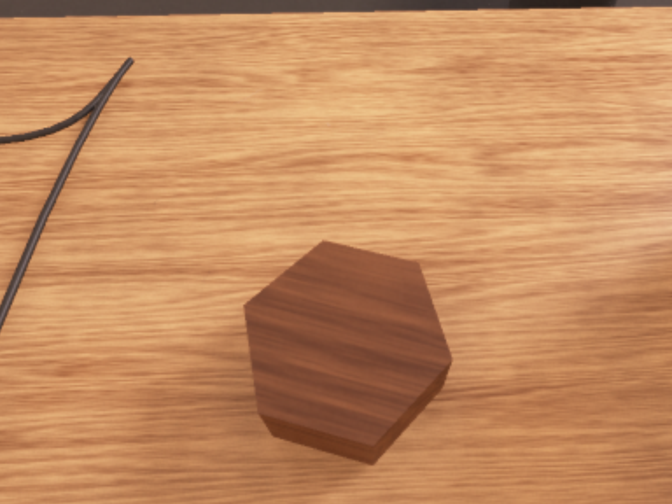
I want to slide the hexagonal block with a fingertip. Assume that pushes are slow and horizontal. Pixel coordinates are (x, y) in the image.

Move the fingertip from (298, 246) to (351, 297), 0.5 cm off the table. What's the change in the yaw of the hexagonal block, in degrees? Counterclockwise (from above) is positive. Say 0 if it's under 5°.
-18
